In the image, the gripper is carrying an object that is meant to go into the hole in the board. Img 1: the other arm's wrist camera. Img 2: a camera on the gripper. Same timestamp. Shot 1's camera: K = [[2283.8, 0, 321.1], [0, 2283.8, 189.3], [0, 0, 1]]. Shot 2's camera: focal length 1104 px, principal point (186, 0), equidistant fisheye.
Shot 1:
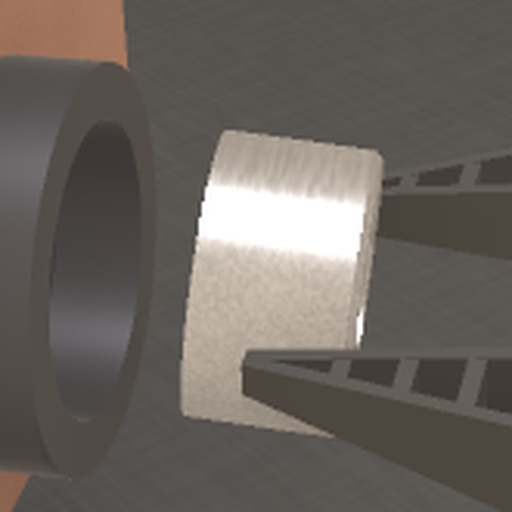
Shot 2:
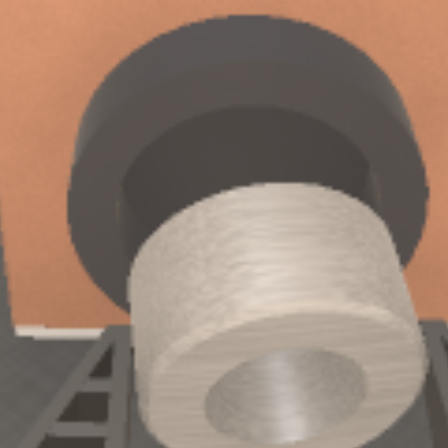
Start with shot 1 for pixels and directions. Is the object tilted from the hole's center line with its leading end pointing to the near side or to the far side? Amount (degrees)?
near side, 9°
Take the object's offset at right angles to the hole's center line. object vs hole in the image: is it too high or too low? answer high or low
high
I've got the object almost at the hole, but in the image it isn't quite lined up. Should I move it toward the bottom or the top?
bottom
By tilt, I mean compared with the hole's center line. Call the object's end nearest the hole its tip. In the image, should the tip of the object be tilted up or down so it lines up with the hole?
down
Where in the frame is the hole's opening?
(98, 269)
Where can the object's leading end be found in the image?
(206, 272)
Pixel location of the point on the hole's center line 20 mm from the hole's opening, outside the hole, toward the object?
(261, 283)
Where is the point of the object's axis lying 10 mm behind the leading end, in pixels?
(289, 284)
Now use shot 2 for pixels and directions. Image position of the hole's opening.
(248, 217)
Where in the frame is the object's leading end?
(263, 279)
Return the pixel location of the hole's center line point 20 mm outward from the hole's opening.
(256, 317)
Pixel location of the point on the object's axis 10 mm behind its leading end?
(275, 340)
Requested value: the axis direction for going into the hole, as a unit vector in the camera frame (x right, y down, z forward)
[0.00, -0.45, 0.89]
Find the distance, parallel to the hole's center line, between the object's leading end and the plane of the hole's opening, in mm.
13.0 mm
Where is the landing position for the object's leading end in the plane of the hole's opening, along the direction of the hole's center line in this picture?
(257, 216)
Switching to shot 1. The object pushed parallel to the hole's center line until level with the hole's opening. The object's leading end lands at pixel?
(101, 263)
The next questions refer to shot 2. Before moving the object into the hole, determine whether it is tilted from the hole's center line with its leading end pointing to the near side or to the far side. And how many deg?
near side, 8°
